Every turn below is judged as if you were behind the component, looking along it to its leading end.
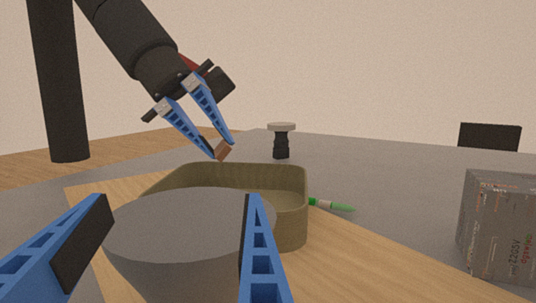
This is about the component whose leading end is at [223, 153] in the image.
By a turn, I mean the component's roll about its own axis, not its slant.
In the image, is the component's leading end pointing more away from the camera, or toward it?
toward

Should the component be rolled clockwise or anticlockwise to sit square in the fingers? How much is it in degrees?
anticlockwise, 9.4°
